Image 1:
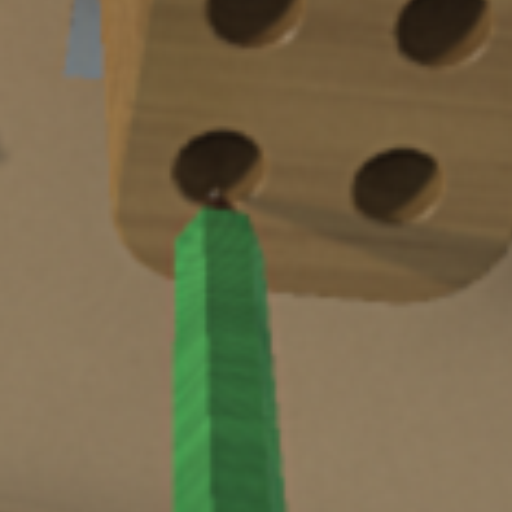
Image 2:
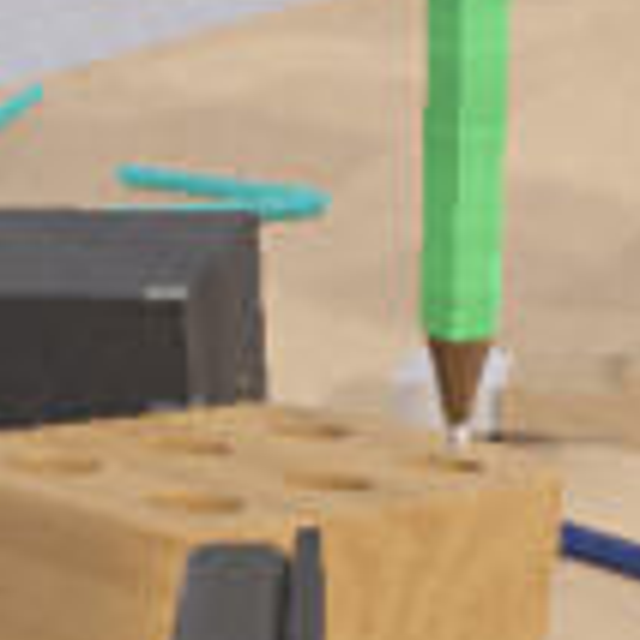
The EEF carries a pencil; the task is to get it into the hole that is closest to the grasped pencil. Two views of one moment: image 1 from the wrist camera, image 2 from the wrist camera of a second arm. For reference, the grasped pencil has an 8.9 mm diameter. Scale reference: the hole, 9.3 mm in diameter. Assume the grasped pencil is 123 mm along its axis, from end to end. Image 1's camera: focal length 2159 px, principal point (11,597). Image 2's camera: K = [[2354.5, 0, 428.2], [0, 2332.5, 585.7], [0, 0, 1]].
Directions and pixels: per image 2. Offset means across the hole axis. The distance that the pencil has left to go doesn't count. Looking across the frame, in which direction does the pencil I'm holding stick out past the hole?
To the right.

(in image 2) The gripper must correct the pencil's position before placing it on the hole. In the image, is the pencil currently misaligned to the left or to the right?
To the right

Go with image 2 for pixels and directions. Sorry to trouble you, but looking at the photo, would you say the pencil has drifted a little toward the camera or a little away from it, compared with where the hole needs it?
away

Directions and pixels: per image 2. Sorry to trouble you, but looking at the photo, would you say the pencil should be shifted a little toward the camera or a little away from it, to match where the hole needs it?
toward

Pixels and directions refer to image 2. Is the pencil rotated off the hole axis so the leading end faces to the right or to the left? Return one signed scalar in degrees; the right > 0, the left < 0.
4

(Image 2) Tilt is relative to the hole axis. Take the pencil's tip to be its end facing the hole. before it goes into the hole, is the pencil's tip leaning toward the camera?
no
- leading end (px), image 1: (216,194)
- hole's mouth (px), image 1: (219,170)
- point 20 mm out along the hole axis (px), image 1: (233,287)
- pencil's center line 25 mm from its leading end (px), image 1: (220,288)
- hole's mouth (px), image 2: (441,462)
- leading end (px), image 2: (455,452)
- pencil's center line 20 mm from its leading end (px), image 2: (460,276)
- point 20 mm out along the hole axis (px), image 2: (459,274)
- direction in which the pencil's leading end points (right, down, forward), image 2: [-0.02, 0.88, 0.47]
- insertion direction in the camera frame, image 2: [-0.09, 0.97, 0.24]
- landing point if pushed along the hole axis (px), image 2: (454,459)
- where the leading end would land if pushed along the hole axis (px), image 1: (216,190)

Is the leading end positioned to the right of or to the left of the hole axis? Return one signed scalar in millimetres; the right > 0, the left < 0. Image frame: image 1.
-1
